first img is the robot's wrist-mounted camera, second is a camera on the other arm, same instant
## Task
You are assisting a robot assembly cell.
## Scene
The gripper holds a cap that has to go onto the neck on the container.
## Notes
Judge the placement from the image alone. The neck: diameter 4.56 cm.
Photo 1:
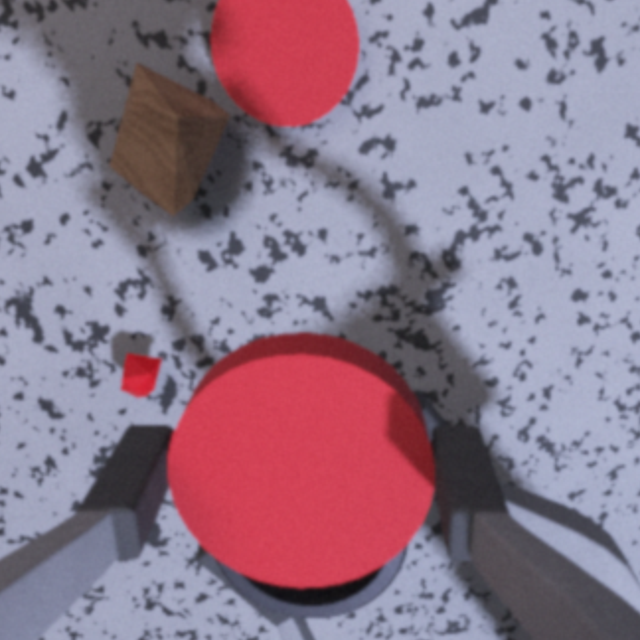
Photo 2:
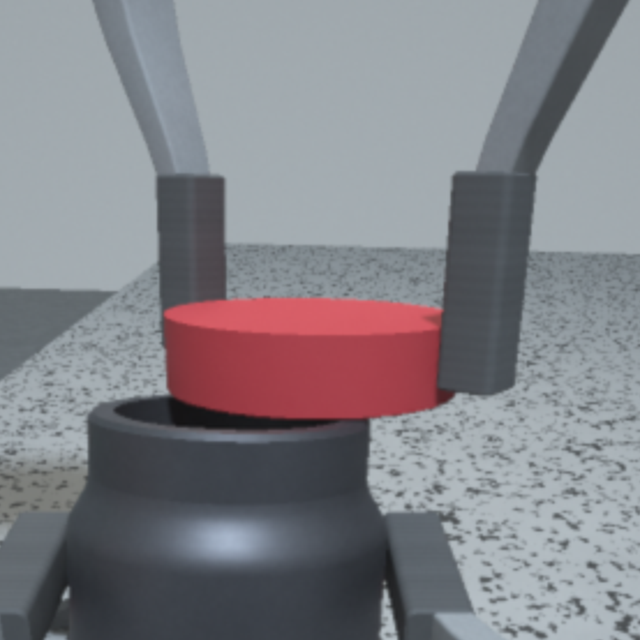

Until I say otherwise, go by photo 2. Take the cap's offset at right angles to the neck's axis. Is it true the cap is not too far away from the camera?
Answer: No
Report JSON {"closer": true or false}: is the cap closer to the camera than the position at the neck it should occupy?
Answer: {"closer": false}
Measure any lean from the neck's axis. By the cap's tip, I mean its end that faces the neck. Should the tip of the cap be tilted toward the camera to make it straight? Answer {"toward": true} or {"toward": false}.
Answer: {"toward": true}
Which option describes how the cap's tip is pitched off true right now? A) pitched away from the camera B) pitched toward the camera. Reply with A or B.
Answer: A
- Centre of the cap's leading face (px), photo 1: [304, 450]
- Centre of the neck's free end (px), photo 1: [307, 537]
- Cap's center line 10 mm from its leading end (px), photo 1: [302, 473]
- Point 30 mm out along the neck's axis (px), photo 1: [294, 616]
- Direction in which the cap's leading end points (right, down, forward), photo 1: [0.01, -0.47, 0.88]
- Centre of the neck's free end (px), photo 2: [230, 411]
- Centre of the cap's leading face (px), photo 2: [310, 386]
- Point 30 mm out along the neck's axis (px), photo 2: [234, 214]
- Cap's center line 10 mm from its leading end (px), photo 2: [312, 330]
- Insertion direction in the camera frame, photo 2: [-0.03, 0.96, 0.27]
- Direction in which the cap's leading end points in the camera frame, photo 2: [-0.01, 0.94, 0.35]
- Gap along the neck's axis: 2.4 mm
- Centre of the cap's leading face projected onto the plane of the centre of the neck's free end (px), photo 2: [310, 399]
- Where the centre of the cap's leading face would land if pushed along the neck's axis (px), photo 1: [305, 445]
